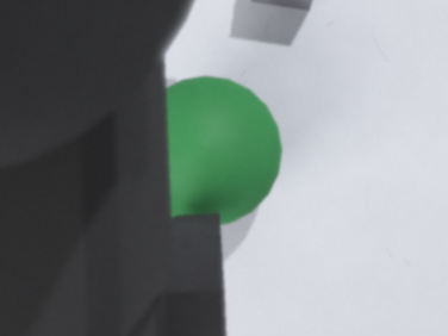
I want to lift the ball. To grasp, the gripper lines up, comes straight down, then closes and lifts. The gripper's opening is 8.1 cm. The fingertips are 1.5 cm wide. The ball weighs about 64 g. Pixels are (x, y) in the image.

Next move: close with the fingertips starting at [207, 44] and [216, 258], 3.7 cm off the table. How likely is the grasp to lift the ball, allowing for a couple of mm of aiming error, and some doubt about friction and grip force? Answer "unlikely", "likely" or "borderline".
likely
